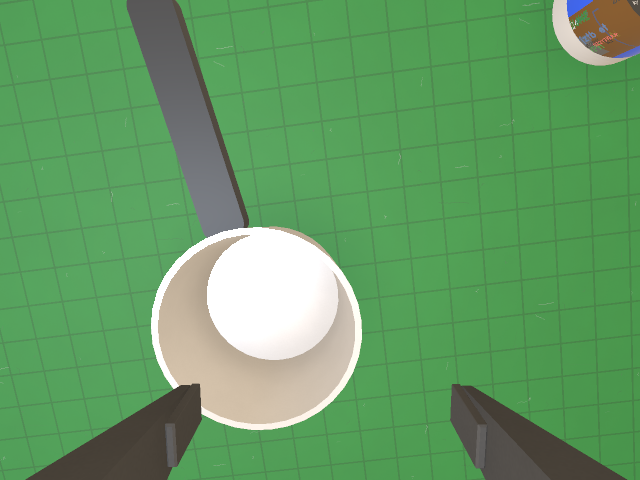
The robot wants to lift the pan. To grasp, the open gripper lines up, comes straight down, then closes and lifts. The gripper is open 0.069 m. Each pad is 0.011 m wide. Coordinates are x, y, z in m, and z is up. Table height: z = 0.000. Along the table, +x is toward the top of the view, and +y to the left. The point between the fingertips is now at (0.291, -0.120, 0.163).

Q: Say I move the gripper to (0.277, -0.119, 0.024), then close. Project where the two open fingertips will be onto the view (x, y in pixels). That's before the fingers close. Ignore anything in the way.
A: (269, 303) and (378, 302)

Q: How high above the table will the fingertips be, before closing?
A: 0.024 m

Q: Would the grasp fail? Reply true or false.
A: false

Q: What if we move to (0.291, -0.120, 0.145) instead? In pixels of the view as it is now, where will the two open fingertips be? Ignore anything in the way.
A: (219, 370) and (432, 370)

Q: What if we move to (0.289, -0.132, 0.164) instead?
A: (246, 409) and (498, 410)

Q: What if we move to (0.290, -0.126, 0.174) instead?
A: (211, 428) and (489, 429)

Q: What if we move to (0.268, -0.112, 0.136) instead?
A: (206, 420) and (401, 421)
